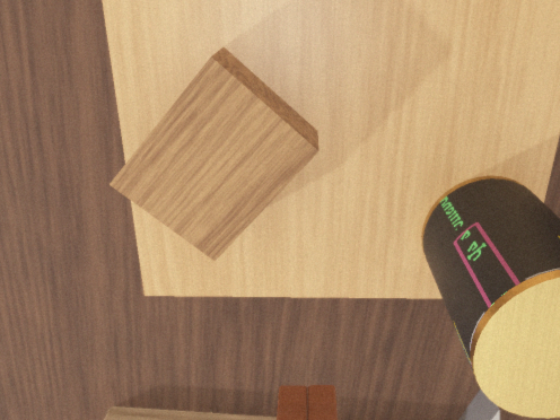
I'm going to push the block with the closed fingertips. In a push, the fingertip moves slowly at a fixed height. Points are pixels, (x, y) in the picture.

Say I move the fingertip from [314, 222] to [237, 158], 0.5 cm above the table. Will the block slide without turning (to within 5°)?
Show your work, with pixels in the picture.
In the picture, it goes mostly left.
The center of mass is at [219, 156]. Projected to the push's height, it's at [223, 148].
The push's line passes through the center of mass.
Pushing left, through the center of mass, slides it with almost no turn.
Answer: Yes
